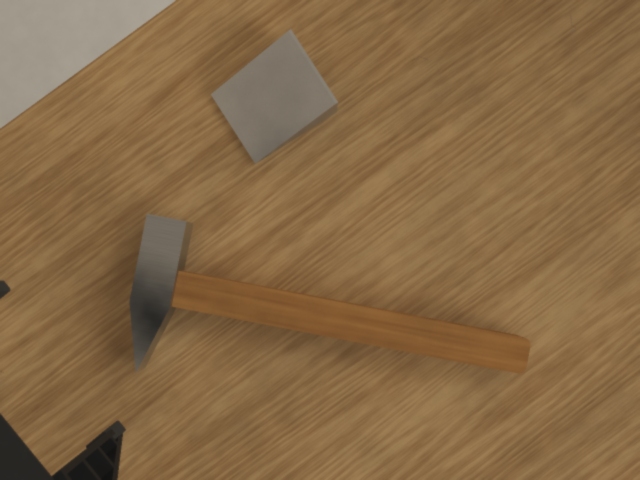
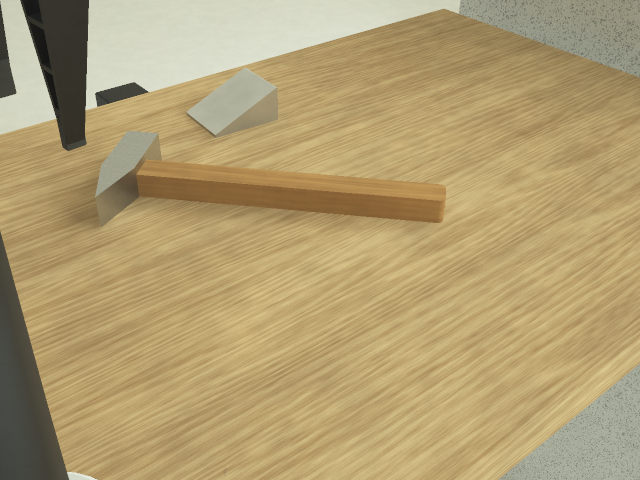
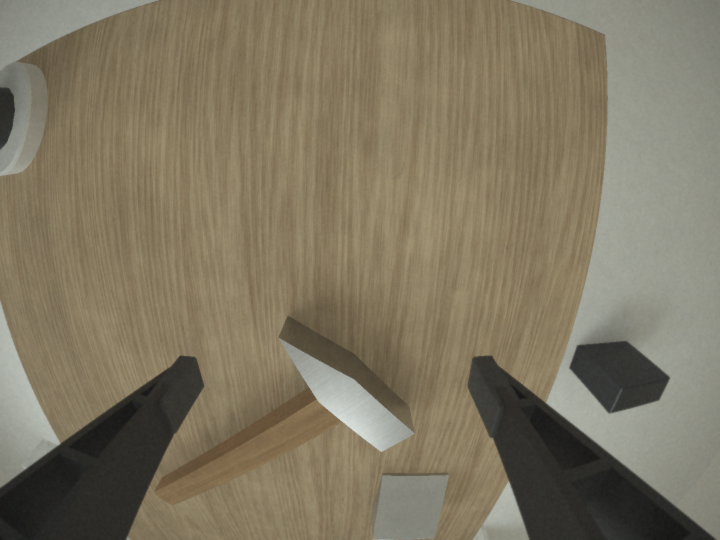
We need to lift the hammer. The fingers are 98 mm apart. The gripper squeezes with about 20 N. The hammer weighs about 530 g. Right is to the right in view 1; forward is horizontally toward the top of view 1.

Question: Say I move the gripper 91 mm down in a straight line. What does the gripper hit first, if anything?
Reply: The table
